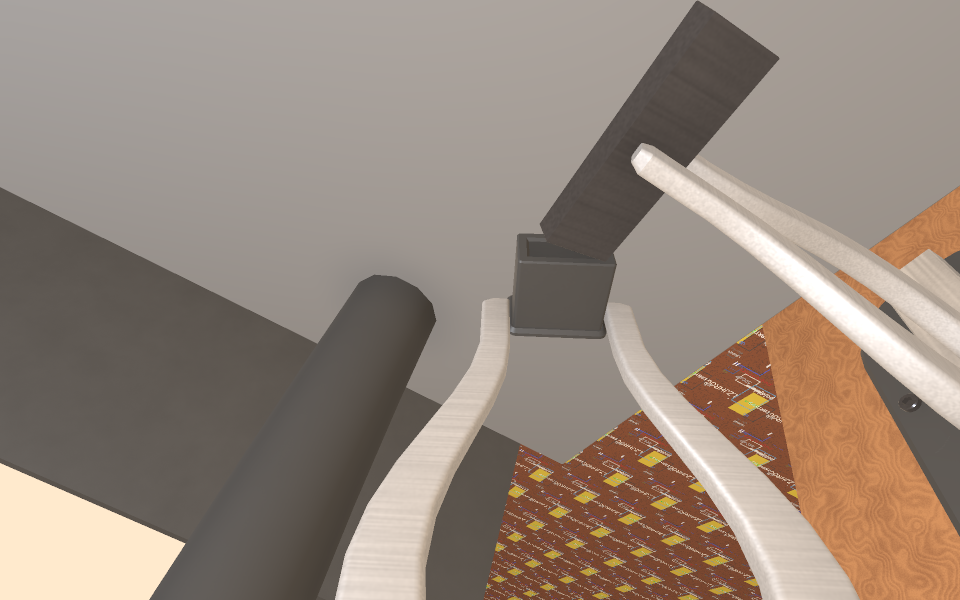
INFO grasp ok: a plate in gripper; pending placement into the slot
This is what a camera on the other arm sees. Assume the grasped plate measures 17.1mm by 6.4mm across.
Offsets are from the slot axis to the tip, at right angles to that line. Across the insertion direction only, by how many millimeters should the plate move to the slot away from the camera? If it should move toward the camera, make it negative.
+5.3 mm

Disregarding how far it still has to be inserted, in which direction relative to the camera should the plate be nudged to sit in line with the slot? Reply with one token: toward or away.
away

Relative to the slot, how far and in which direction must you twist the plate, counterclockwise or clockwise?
Twist it 13° clockwise.

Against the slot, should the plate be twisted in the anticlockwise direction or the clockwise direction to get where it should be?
clockwise

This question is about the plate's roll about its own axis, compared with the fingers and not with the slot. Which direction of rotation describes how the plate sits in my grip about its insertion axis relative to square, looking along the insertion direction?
Counterclockwise

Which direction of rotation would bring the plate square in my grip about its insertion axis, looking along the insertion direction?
Clockwise

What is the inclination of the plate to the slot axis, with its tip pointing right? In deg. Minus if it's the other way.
-26

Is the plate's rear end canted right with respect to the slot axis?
Yes

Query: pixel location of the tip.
(572, 243)

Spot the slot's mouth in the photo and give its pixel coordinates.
(565, 248)

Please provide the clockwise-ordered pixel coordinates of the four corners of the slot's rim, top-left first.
(528, 239), (599, 241), (603, 257), (530, 255)

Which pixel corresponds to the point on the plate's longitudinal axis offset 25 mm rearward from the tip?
(643, 152)

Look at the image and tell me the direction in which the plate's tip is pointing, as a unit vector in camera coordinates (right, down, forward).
[-0.46, 0.67, 0.59]

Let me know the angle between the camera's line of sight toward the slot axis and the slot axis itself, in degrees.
57

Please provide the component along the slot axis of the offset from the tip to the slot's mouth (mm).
5.0

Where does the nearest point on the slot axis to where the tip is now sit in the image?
(567, 230)

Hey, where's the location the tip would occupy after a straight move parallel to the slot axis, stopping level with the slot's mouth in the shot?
(569, 261)
